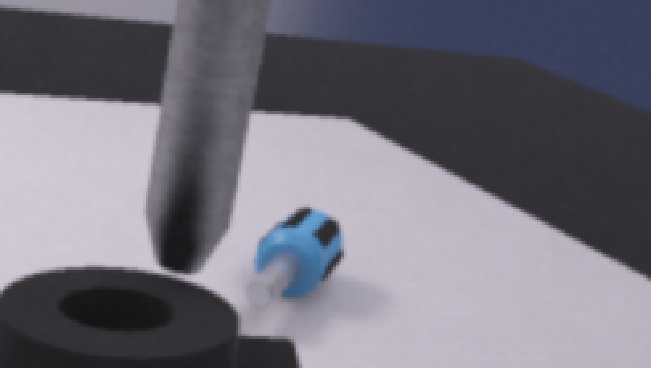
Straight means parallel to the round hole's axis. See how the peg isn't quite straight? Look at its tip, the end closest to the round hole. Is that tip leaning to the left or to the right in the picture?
Left

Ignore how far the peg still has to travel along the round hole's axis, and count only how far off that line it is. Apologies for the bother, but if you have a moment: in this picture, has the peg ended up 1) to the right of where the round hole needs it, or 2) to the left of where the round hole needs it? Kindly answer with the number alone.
1

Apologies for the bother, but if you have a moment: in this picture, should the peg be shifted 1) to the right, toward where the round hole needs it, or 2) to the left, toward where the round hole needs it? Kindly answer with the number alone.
2

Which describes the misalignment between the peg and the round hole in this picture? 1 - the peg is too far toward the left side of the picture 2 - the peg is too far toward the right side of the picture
2

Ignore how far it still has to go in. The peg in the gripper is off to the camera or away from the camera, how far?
Away from the camera, 11.5 mm.

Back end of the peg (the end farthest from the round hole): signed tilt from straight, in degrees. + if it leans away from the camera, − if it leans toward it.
-6°
